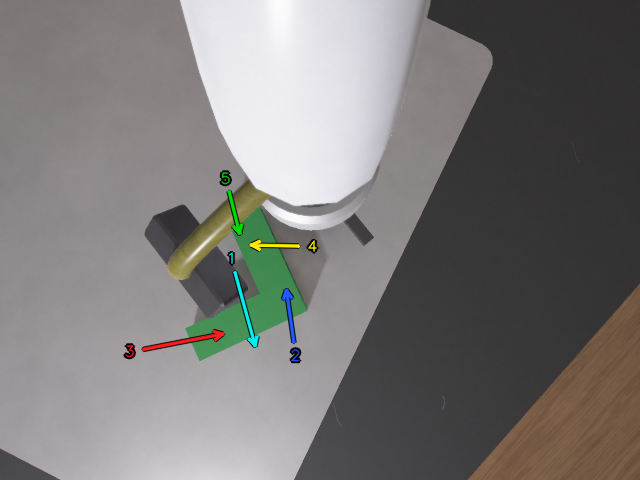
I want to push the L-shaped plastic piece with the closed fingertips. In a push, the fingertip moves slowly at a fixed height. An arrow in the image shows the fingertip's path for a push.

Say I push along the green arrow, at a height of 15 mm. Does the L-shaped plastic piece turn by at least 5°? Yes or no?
No
